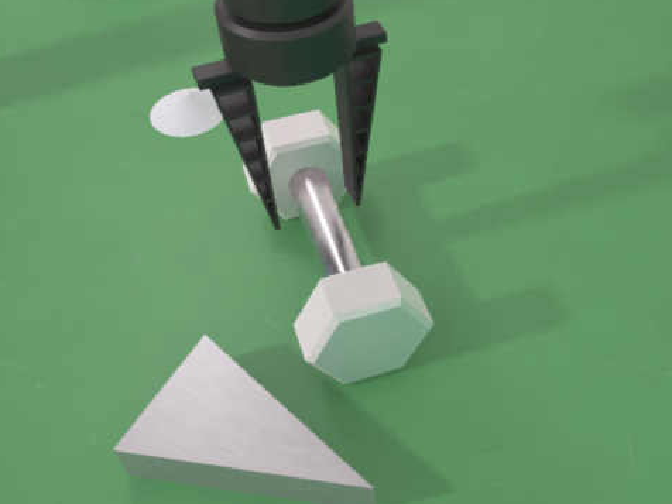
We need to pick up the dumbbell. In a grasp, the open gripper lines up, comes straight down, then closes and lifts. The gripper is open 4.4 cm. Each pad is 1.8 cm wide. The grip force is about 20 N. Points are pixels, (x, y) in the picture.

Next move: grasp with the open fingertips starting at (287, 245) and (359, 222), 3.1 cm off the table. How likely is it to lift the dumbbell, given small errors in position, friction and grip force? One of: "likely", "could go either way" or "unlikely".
could go either way
